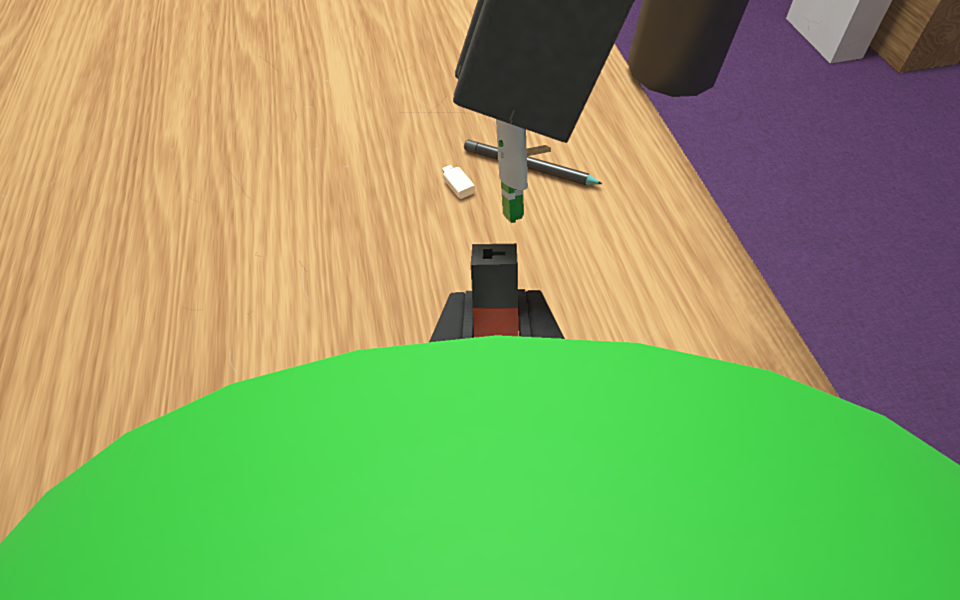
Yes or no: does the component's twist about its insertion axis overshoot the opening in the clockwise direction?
No

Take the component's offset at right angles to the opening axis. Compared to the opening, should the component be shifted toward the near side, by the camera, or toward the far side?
Toward the near side, 14 mm.

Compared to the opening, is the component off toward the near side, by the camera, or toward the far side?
Toward the far side, 14 mm.

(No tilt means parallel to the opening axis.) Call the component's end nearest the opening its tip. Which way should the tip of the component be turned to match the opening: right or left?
Left

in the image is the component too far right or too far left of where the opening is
too far right

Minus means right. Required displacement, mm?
4 mm

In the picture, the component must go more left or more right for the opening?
More left
